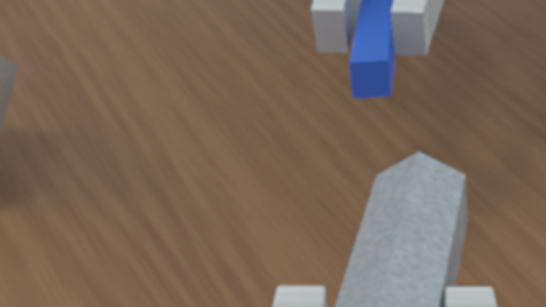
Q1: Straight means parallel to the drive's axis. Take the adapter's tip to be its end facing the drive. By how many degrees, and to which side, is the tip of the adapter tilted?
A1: 5° to the right
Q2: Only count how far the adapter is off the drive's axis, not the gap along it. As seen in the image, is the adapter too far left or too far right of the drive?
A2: Too far right
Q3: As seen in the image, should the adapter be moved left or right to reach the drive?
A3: Left
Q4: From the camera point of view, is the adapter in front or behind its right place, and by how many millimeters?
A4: In front, 4 mm
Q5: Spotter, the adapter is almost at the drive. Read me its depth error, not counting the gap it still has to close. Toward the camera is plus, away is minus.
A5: +4 mm
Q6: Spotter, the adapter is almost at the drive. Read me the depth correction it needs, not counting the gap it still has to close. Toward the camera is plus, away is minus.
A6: -4 mm
